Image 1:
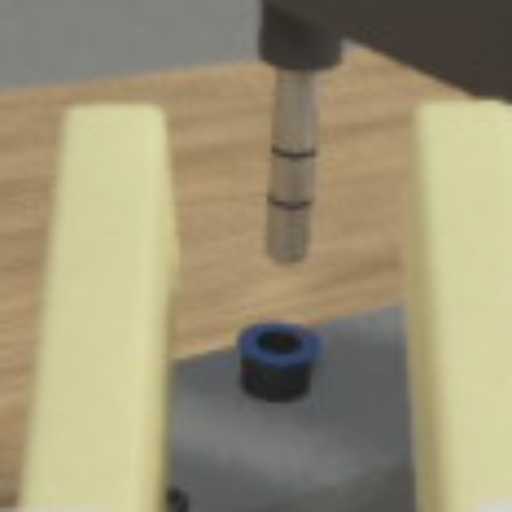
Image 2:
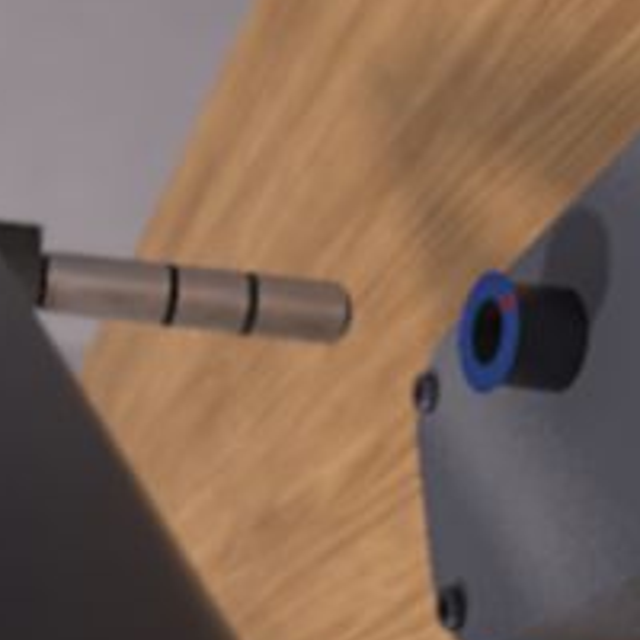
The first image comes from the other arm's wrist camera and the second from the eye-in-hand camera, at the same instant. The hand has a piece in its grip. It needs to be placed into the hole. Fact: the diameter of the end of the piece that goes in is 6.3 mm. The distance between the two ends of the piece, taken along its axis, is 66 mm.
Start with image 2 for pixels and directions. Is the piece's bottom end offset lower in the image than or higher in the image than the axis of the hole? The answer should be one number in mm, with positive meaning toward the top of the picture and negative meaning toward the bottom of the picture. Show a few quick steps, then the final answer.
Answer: Leading end at [344, 314], hole at [487, 331]
Gap along the axis ≈ 13.4 mm
Pushed straight in, it lands at [487, 330]
Its miss has a component of 0.9 px toward the top of the picture
Scale that way ≈ 10.3 px/mm
Offset = 0.9 / 10.3 = 0.1 mm
=> 0.1

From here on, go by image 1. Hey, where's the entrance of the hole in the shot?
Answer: [278, 342]

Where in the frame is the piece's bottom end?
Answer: [286, 257]

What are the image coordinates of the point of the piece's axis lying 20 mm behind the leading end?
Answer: [295, 126]

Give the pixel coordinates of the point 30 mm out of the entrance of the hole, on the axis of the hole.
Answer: [295, 149]

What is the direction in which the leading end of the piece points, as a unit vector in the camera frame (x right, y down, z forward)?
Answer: [-0.08, 0.94, 0.32]

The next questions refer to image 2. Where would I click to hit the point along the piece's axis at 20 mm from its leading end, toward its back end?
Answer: [136, 291]

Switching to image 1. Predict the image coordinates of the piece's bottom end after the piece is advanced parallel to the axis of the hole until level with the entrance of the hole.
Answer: [278, 342]
